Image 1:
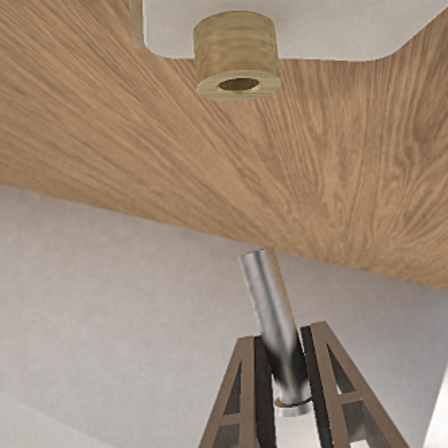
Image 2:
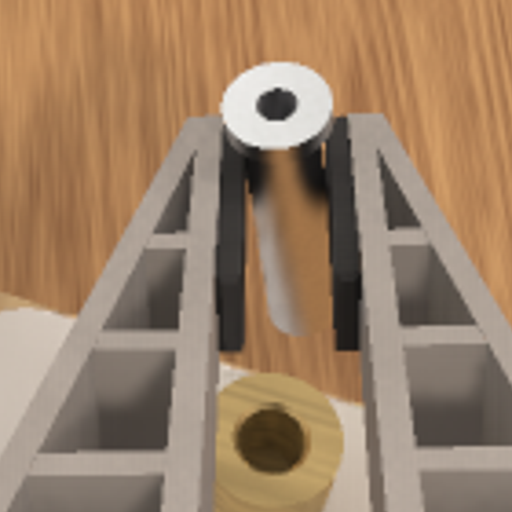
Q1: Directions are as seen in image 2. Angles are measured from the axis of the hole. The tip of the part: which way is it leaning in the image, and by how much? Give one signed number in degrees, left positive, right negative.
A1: -12°
